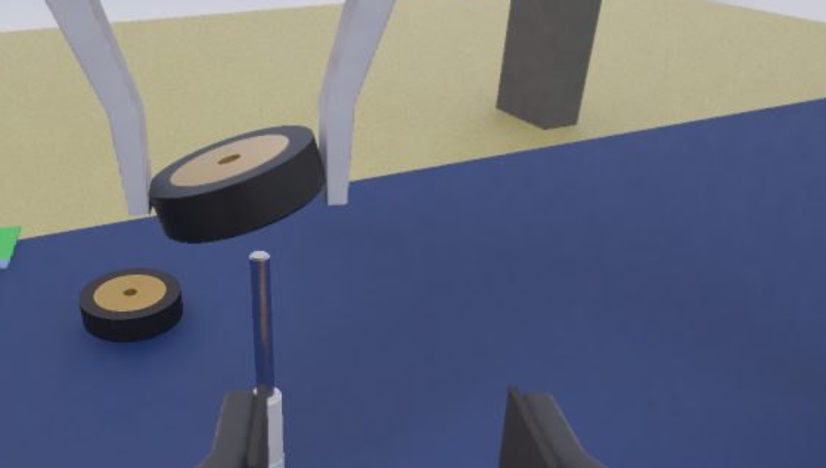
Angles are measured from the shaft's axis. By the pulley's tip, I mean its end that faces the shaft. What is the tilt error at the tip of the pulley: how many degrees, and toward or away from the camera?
5° toward the camera

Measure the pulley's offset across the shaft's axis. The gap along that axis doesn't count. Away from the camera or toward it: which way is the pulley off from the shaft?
toward

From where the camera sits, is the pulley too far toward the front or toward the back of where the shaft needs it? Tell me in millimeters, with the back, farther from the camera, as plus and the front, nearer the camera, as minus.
-2 mm

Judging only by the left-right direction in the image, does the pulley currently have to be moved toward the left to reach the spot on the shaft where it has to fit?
No

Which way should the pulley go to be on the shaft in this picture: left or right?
right

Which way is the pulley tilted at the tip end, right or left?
Right
